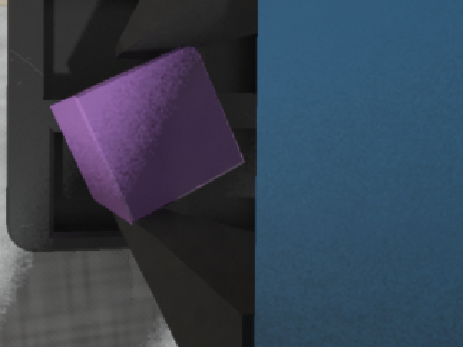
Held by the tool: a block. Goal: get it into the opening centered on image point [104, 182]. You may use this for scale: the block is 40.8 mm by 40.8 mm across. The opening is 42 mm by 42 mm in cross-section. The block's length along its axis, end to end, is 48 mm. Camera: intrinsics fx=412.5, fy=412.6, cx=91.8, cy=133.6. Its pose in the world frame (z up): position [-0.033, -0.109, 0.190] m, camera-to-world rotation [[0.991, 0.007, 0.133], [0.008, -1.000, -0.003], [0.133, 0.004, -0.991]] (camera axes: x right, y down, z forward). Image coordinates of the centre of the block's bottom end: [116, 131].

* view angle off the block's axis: 17°
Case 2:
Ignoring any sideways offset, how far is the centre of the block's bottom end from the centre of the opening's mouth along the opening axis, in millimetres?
Hard to tell when looking along the axis: probably 0 to 15 mm. A look from the side would help.
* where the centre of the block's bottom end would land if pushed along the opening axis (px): [113, 131]
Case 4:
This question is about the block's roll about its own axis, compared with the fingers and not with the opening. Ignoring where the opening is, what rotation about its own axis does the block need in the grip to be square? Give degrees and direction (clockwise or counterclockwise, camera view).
26° clockwise
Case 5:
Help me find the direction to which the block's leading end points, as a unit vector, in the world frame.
[-0.11, 0.00, -0.99]
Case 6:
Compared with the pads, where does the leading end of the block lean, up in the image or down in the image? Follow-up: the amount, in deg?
0°
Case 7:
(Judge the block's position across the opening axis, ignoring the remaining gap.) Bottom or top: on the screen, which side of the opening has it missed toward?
top
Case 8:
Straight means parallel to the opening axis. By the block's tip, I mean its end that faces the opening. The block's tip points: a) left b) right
a
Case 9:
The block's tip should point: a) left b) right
b
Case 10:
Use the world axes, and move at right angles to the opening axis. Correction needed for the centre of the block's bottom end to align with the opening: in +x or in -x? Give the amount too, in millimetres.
-x, 4 mm
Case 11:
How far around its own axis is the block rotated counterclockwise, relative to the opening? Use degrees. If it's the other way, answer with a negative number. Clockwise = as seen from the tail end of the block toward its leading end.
26
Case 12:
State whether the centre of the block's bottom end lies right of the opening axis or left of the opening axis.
right
